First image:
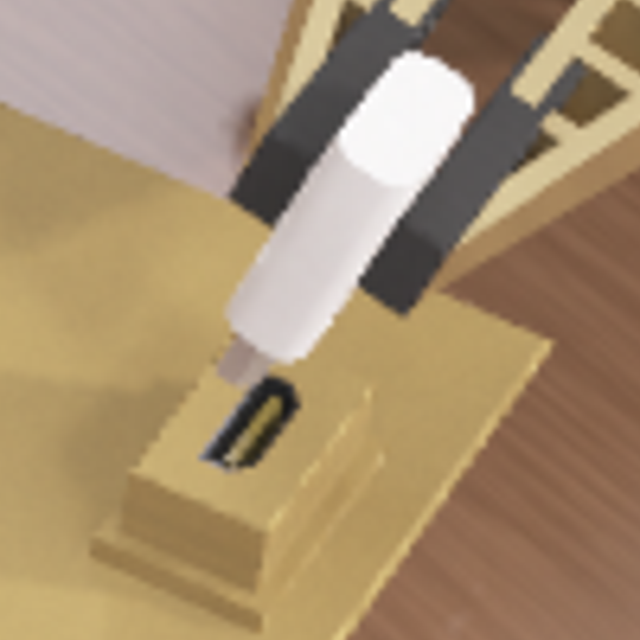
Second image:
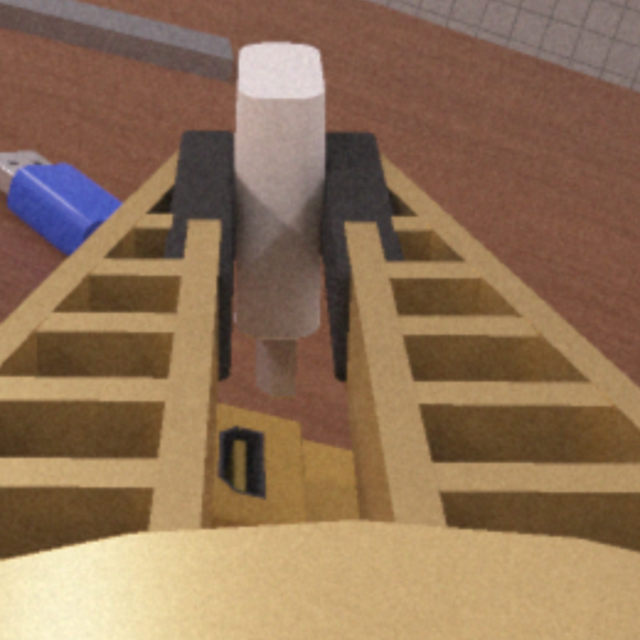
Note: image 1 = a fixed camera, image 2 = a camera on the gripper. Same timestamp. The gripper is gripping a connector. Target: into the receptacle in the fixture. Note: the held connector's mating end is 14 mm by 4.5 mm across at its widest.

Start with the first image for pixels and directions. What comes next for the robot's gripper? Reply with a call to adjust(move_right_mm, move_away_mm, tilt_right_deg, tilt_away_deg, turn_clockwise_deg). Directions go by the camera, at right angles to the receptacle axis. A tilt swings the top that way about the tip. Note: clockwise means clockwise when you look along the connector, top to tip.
adjust(1.1, 1.0, -15, 1, 0)
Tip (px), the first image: (259, 347)
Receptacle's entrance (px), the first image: (254, 424)
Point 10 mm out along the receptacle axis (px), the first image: (268, 359)
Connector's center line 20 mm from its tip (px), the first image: (337, 227)
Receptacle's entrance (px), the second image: (241, 459)
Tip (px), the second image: (274, 366)
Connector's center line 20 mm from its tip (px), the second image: (277, 213)
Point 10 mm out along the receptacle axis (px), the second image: (263, 387)
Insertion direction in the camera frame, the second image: [-0.26, 0.91, 0.31]
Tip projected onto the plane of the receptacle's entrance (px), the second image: (247, 455)
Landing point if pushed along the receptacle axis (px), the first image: (243, 429)
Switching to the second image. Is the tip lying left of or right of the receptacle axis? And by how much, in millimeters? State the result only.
1 mm right
